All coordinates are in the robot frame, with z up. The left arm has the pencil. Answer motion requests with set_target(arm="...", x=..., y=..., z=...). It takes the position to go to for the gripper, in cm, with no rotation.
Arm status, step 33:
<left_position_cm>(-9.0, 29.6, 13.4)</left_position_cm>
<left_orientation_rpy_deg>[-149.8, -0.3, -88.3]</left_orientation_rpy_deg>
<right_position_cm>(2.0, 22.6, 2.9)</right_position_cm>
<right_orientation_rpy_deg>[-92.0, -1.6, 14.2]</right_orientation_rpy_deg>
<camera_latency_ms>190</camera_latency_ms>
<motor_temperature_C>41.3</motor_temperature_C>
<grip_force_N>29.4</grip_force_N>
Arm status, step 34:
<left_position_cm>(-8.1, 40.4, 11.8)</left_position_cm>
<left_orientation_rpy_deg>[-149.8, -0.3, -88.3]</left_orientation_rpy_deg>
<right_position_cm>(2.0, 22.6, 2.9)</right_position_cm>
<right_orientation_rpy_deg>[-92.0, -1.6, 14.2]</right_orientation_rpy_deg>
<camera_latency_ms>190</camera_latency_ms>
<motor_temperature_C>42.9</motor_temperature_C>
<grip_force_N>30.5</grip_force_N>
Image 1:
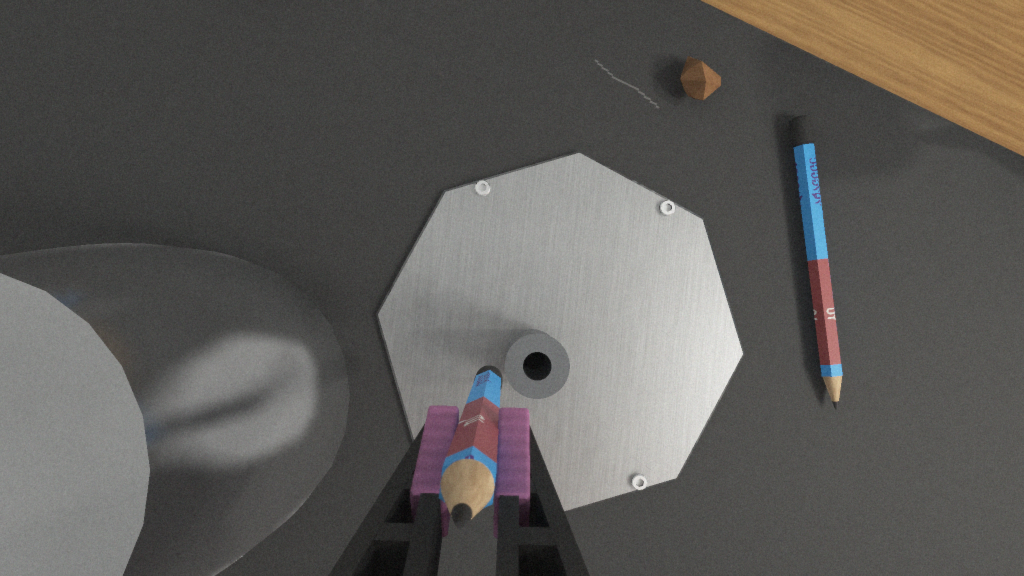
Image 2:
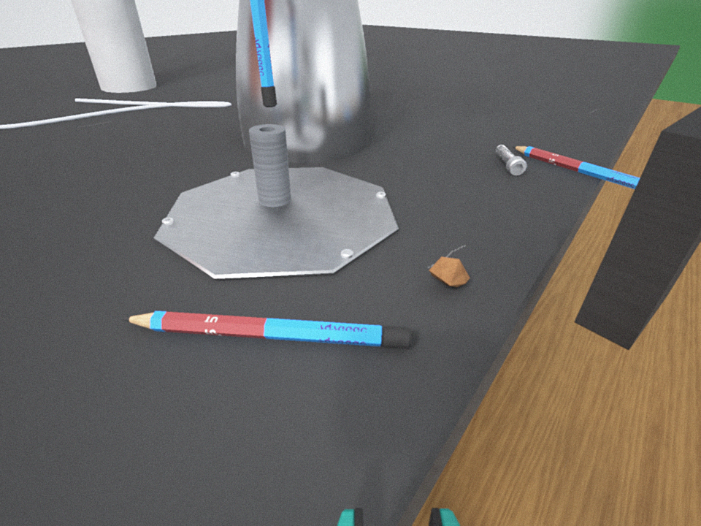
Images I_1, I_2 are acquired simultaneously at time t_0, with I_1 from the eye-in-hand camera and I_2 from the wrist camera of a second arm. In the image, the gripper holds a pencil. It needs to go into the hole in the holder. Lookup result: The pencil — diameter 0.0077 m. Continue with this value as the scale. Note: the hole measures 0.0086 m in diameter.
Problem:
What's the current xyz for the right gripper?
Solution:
(2.0, 22.6, 2.9)
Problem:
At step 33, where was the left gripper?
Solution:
(-9.0, 29.6, 13.4)
